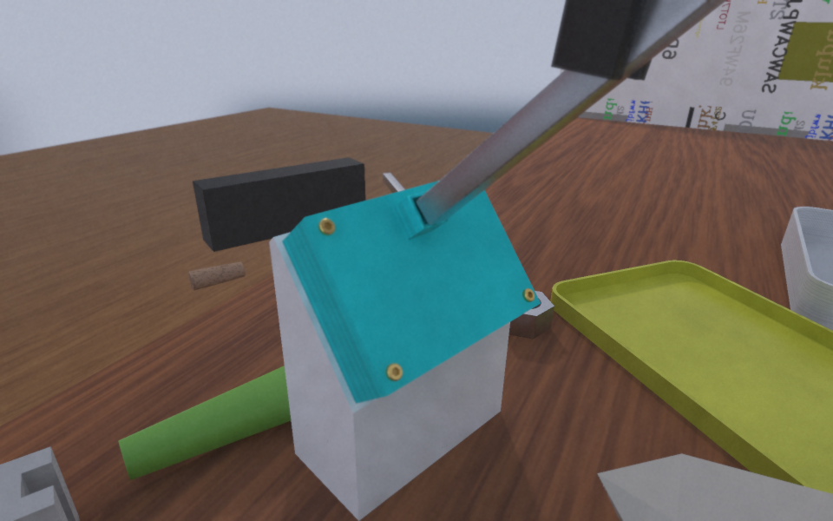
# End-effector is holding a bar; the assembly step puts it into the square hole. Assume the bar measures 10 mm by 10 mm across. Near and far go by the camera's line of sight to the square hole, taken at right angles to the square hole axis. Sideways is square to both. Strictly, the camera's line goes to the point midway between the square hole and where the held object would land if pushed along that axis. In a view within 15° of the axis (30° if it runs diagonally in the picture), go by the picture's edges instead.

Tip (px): [431, 210]
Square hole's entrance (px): [428, 208]
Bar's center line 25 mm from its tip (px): [478, 171]
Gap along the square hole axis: 1.1 mm
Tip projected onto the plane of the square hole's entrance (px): [429, 211]
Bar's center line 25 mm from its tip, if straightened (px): [476, 178]

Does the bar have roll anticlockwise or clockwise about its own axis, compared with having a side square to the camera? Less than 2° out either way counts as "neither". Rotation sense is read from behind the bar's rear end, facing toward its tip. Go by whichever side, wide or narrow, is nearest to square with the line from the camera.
Clockwise

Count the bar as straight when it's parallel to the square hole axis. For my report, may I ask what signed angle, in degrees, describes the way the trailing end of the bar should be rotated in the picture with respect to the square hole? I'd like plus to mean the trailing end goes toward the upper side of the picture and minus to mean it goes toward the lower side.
-3°

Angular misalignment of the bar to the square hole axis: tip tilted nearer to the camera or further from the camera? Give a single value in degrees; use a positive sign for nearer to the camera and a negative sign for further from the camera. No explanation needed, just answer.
+8

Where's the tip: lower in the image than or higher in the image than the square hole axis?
Lower

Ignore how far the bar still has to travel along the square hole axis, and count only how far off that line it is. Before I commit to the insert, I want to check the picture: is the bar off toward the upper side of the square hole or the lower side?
It's off toward the lower side in the picture.
